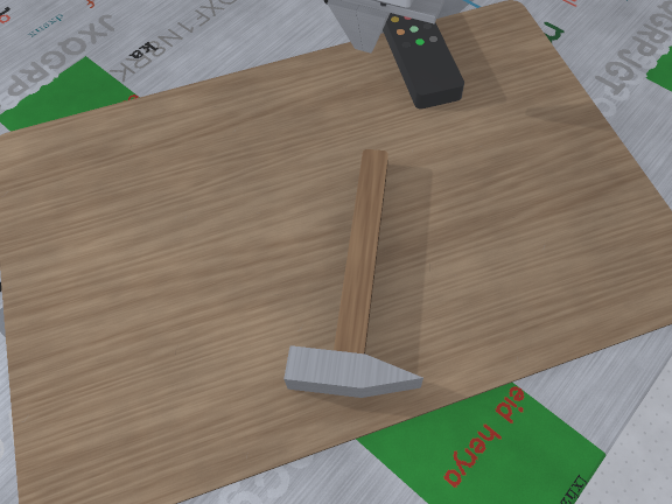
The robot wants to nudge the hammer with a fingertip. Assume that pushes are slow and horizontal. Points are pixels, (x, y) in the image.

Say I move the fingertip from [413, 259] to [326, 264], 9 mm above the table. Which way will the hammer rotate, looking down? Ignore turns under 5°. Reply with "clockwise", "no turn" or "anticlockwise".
anticlockwise
